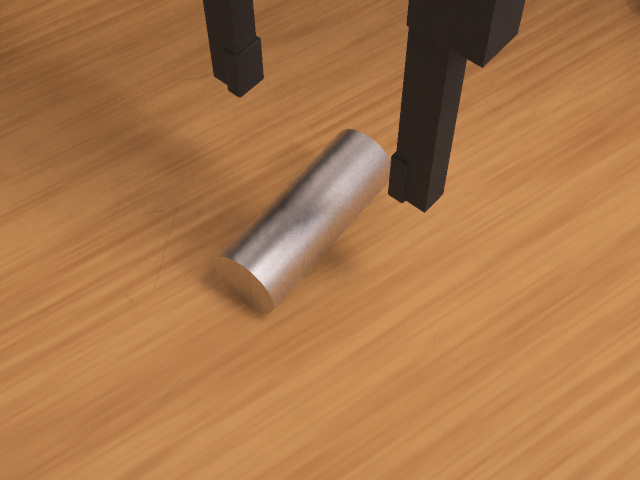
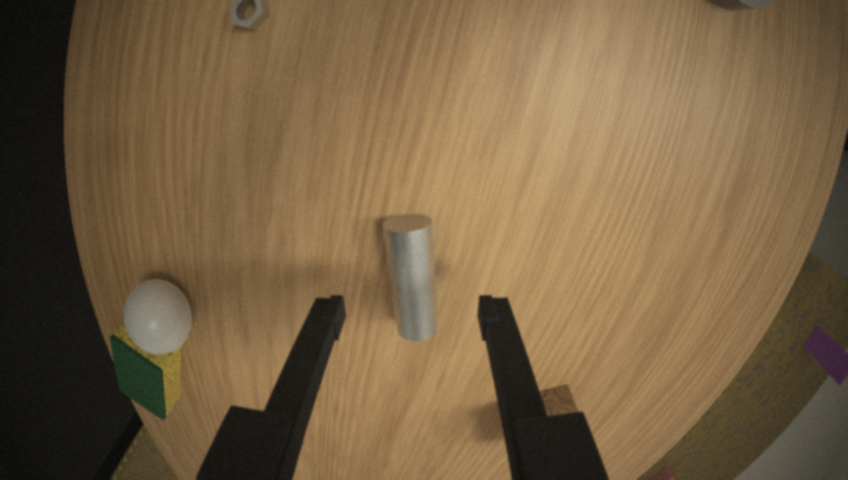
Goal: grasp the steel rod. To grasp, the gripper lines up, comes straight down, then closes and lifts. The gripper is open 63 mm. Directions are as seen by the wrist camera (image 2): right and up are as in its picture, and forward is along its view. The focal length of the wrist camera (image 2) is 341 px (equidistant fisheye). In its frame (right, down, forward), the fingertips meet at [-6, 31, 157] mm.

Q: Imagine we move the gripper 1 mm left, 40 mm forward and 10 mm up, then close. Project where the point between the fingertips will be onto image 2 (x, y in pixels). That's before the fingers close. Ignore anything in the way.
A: [411, 276]

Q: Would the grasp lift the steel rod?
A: Yes

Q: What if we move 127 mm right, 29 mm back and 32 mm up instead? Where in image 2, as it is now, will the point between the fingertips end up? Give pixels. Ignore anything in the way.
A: [680, 237]

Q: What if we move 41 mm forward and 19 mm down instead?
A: [413, 323]

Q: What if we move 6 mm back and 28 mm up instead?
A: [410, 246]
